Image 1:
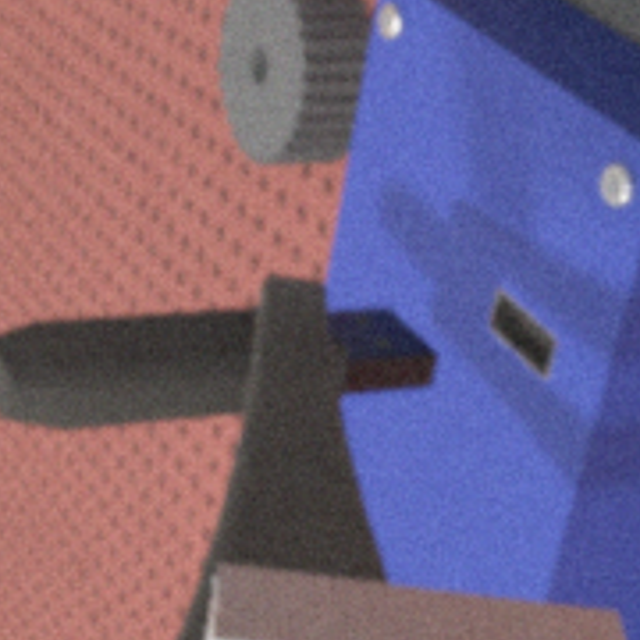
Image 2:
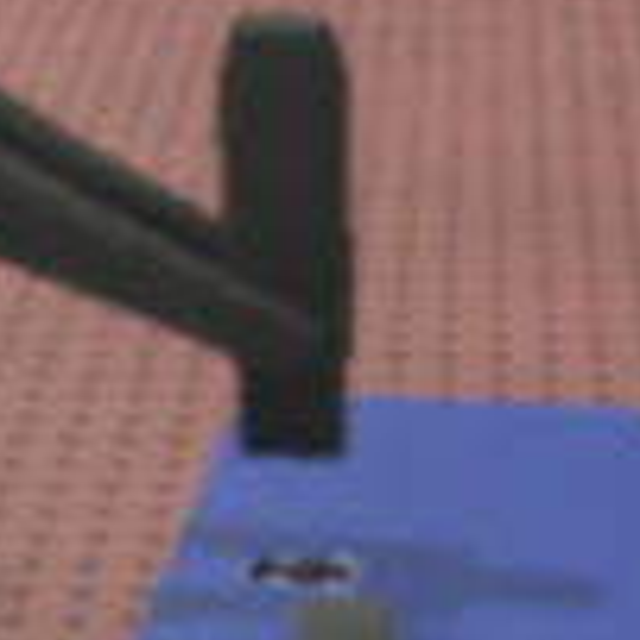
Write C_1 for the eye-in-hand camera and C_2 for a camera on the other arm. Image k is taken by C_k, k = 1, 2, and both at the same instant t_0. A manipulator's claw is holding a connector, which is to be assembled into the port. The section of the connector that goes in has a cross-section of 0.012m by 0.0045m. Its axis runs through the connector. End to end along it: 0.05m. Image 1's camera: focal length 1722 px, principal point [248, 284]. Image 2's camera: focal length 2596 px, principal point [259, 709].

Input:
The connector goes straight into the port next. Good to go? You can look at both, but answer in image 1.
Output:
Yes. It's lined up and straight, so push it straight in.
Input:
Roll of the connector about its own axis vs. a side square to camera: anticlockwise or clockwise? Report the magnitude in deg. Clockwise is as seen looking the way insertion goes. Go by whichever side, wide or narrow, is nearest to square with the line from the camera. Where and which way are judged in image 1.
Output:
31° clockwise
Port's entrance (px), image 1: [522, 333]
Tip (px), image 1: [411, 346]
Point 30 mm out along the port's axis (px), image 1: [300, 355]
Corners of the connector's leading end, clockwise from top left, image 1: [389, 305], [441, 353], [433, 388], [382, 339]
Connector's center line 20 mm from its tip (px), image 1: [256, 358]
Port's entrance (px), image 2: [300, 572]
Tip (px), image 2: [294, 451]
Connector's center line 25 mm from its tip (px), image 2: [287, 248]
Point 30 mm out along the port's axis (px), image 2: [293, 336]
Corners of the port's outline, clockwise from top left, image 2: [250, 559], [356, 564], [350, 585], [243, 579]
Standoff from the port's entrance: 15.7 mm
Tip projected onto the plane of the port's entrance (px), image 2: [297, 571]
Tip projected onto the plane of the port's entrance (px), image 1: [523, 334]
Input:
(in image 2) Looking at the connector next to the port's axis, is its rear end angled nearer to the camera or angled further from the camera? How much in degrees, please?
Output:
1° nearer
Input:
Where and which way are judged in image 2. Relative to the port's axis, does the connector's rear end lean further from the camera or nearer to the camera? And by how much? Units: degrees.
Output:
1° nearer
